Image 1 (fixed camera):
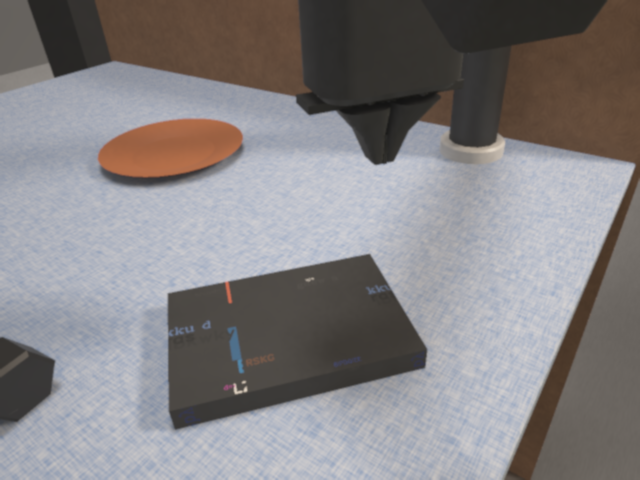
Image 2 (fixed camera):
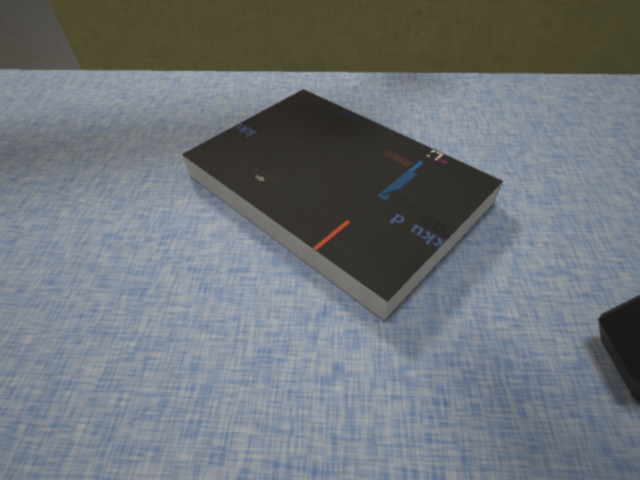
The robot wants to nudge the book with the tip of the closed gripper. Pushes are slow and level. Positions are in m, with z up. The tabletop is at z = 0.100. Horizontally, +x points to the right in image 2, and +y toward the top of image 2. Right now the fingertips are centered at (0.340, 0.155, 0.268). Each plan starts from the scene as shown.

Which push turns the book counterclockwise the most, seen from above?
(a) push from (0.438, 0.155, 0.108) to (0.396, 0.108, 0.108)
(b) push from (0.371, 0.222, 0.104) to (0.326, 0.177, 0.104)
(b)

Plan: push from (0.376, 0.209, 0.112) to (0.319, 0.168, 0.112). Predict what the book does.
It slides, and turns counterclockwise by about 20° (seen from above).

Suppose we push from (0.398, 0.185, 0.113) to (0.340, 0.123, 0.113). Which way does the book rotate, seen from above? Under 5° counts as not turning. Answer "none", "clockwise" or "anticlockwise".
anticlockwise

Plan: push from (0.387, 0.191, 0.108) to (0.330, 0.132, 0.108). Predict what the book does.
It slides, and turns counterclockwise by about 30° (seen from above).

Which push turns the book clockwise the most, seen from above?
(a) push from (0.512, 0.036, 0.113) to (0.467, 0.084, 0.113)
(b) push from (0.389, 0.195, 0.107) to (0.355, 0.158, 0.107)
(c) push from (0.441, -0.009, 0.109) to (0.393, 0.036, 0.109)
(c)

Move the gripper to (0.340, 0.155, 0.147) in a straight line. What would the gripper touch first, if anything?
Nothing

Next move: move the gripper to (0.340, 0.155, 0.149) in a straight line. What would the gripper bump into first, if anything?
Nothing
